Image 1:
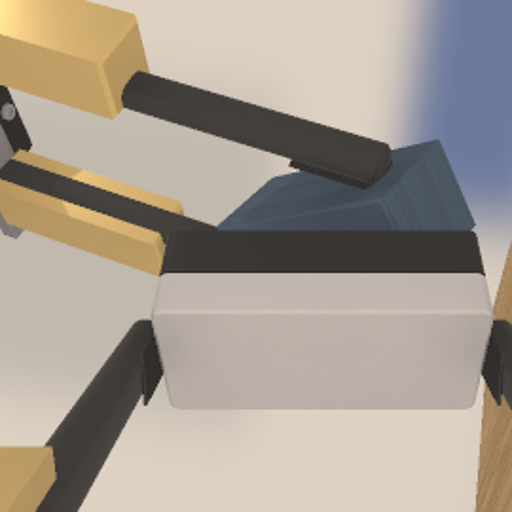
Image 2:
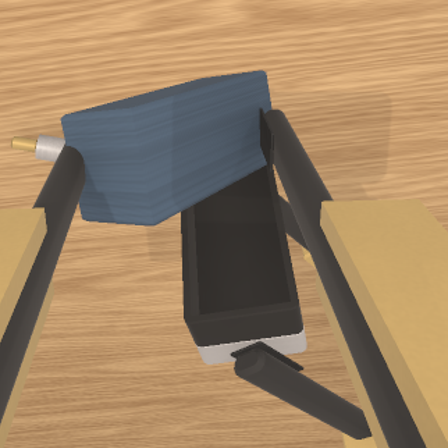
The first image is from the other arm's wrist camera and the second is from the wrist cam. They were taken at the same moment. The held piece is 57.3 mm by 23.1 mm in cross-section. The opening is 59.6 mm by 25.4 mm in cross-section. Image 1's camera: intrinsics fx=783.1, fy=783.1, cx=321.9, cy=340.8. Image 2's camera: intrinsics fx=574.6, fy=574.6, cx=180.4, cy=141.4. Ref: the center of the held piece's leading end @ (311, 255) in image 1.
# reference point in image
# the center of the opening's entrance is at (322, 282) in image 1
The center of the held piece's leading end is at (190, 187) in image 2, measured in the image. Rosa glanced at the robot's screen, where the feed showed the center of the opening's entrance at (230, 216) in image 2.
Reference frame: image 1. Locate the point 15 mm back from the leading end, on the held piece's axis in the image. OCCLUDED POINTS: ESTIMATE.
(344, 221)

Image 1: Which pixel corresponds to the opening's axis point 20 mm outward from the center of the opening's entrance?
(322, 224)

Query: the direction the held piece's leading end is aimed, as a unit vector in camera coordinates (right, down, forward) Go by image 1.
[-0.55, 0.63, -0.55]

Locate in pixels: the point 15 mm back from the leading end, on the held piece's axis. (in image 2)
(180, 132)

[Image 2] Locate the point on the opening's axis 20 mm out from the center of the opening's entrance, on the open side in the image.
(217, 169)

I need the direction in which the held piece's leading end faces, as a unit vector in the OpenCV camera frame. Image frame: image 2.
[0.18, 0.97, 0.16]

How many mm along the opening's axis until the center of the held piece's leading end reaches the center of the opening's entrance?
17.9 mm

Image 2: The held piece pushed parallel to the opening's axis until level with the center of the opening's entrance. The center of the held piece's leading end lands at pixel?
(204, 228)

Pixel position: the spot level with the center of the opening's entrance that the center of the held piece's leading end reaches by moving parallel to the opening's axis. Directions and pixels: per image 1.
(310, 307)

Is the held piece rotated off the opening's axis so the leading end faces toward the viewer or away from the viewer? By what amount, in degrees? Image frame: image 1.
2° away

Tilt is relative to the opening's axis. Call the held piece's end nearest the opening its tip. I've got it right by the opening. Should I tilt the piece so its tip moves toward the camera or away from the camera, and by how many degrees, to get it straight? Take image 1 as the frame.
Tip toward the camera, 2°

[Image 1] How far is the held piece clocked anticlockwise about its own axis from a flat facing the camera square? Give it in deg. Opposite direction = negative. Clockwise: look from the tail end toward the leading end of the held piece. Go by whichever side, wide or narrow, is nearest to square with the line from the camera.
26

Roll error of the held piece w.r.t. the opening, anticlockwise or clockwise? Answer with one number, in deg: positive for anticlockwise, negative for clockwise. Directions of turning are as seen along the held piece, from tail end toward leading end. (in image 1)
-32

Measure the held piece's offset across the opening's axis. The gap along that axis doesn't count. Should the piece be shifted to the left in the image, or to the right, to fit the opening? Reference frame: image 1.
It should be shifted to the right.

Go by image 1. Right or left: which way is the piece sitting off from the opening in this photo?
left

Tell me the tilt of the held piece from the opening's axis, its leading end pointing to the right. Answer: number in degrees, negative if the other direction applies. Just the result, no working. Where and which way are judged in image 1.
-33

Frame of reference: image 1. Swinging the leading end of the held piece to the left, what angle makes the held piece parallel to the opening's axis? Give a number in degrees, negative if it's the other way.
-33

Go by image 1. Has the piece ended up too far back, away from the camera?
Yes
